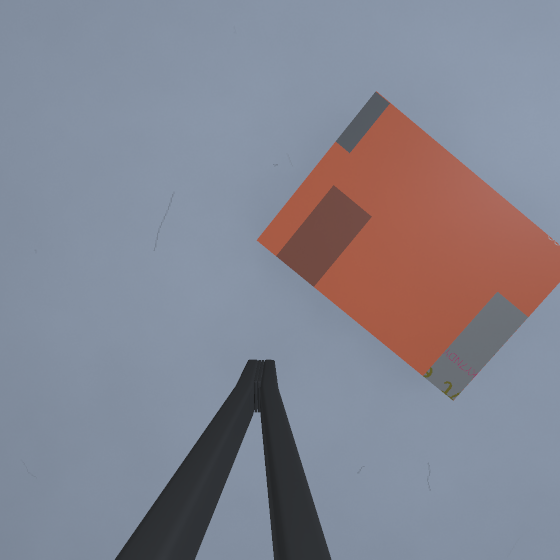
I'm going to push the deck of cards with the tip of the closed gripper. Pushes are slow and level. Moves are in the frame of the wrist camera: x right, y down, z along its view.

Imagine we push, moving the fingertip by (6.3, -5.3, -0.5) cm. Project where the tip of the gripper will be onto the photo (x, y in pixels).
(426, 238)

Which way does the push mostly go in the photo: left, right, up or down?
right

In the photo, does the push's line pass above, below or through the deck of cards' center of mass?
Through it

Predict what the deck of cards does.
It slides along with almost no turn.

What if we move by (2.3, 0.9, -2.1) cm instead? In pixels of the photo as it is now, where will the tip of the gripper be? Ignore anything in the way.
(327, 420)

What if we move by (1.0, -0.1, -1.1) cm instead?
(286, 381)

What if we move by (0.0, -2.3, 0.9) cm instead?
(262, 313)
